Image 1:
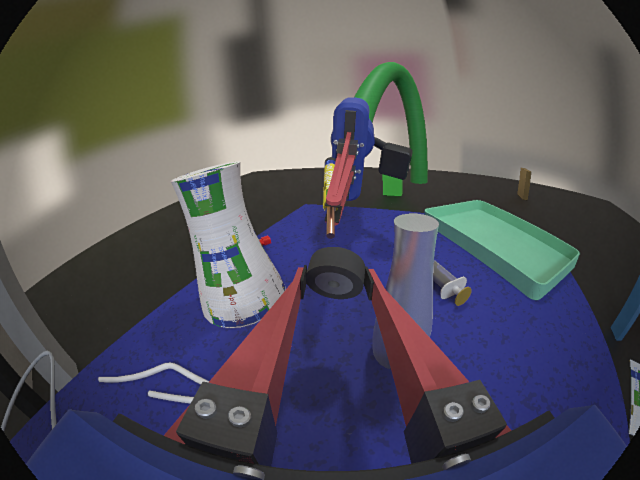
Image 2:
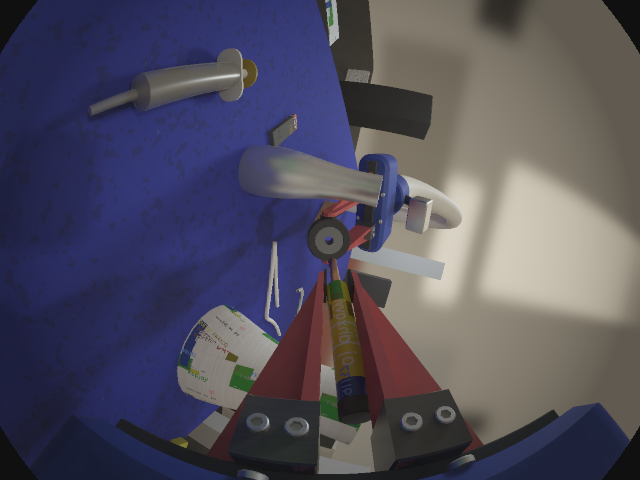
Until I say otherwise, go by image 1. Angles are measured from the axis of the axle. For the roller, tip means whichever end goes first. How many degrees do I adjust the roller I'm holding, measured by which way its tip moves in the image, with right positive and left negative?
-10°

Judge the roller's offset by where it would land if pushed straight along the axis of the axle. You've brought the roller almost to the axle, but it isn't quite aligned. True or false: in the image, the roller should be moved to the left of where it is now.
True

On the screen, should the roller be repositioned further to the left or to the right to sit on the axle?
It should be repositioned further to the left.
